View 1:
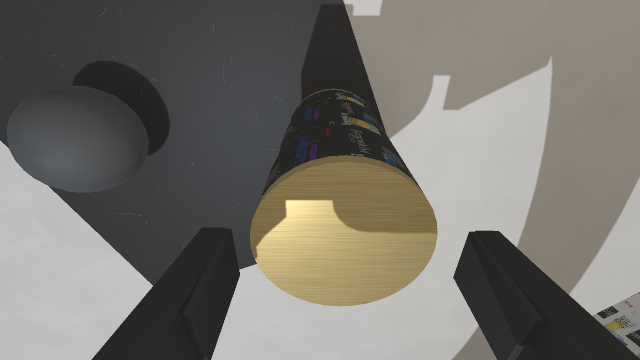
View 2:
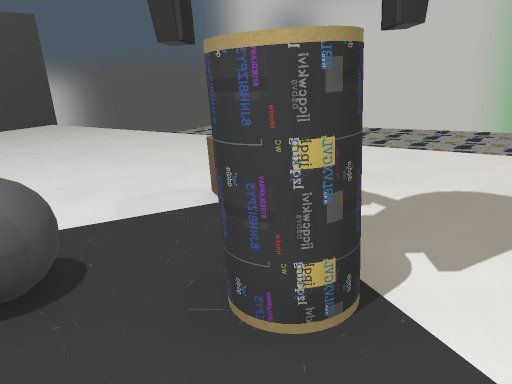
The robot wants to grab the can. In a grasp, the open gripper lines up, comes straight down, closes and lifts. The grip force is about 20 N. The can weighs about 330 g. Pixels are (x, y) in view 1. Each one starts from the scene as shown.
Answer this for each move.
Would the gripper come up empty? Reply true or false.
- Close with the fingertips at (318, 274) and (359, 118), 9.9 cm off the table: false
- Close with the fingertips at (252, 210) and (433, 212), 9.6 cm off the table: false
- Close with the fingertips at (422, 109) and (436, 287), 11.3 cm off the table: true
